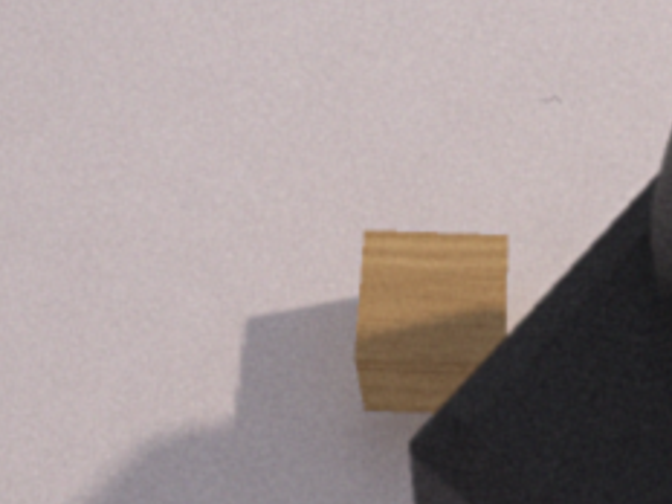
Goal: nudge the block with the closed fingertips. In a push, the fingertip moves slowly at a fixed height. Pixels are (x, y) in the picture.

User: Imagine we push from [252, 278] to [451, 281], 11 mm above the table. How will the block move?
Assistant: It slides, and turns clockwise by about 45° (seen from above).
